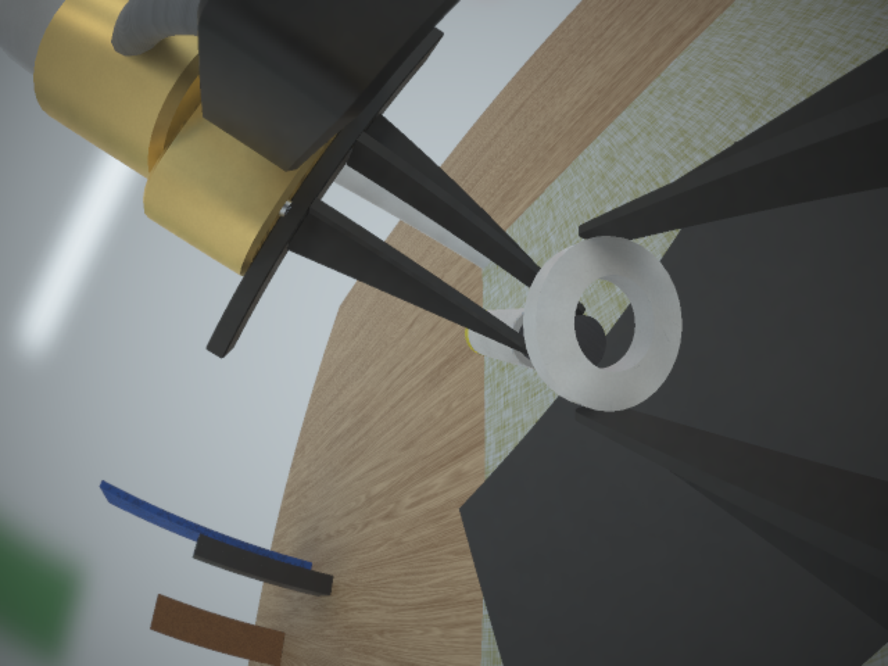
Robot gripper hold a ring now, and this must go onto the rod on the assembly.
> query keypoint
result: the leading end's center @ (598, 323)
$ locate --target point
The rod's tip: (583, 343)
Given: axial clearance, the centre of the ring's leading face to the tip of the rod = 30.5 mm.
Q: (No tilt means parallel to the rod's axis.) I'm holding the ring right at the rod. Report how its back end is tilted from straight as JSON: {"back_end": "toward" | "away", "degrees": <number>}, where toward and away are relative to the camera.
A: {"back_end": "toward", "degrees": 4}
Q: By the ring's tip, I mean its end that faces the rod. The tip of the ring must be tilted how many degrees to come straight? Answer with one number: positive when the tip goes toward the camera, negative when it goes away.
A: +4°
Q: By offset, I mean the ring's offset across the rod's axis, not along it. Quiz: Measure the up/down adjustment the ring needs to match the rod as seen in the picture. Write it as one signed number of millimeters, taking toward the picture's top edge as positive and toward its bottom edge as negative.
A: -6.5 mm
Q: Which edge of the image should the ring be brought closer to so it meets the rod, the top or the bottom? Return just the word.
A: bottom
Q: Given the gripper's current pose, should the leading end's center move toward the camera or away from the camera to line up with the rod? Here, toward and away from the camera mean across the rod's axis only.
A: Away
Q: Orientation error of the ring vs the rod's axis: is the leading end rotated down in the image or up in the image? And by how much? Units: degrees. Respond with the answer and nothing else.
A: Down, 1°
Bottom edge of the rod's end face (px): (580, 371)
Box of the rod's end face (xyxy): [558, 315, 606, 371]
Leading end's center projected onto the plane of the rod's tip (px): (550, 322)
